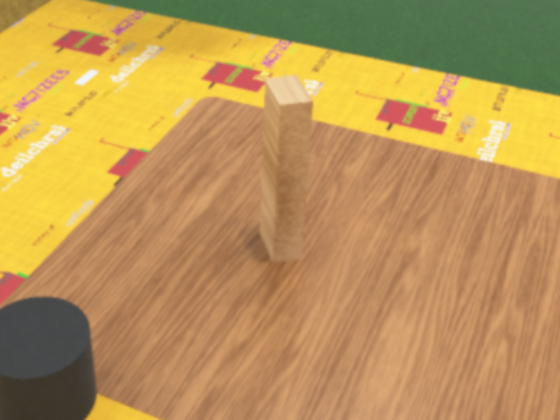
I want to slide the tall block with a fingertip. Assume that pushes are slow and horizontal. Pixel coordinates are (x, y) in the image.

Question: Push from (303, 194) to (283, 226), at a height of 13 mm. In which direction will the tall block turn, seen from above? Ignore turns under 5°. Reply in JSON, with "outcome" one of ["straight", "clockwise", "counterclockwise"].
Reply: {"outcome": "counterclockwise"}
